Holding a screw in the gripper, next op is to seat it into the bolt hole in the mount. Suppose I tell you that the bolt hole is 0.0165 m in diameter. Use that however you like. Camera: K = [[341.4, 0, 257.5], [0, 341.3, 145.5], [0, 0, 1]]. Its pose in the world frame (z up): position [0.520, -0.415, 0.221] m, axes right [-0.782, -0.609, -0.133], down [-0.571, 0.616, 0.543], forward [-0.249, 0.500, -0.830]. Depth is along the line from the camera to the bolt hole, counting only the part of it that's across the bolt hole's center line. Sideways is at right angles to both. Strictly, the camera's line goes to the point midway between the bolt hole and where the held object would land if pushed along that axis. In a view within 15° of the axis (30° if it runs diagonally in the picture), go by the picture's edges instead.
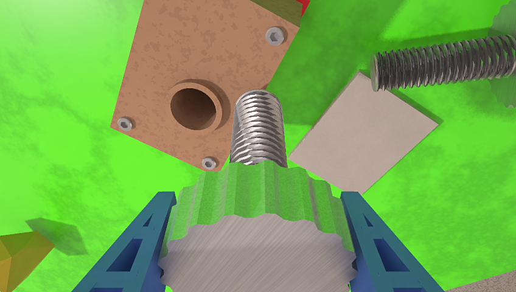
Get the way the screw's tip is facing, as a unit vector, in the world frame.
[0.16, 0.00, -0.99]

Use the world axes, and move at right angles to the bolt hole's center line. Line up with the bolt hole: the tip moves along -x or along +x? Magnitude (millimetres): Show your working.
Move right ≈ -19.7 mm, along [-0.98, -0.22, 0.00]
Move to the far side ≈ 12.8 mm, along [-0.22, 0.98, 0.00]
x: -19.7 × -0.98 + 12.8 × -0.22 = 16.5 mm
Answer: 16.5 mm +x

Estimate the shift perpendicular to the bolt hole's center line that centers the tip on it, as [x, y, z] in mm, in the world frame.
[16.4, 16.9, 0.0]

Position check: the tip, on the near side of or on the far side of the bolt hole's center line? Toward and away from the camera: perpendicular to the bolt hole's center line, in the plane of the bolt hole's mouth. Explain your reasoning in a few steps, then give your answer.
Tip at (258, 108), bolt hole at (193, 109)
Gap along the axis ≈ 2.2 mm
Pushed straight in, it lands at (259, 105)
Its miss has a component of 32.4 px to the near side
Scale that way ≈ 2.53 px/mm
Offset = 32.4 / 2.53 = 12.8 mm
Answer: near side

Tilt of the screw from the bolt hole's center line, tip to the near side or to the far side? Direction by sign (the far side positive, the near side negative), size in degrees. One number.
-2

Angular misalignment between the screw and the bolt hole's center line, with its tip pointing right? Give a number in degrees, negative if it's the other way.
-9

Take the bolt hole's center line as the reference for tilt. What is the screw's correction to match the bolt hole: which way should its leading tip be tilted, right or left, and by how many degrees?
Right, 9 degrees
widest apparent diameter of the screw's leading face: 43 px
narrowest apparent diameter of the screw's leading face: 37 px
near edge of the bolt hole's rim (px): (201, 90)
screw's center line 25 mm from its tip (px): (258, 157)
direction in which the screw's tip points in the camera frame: [0.00, -0.63, 0.78]
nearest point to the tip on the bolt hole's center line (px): (191, 112)
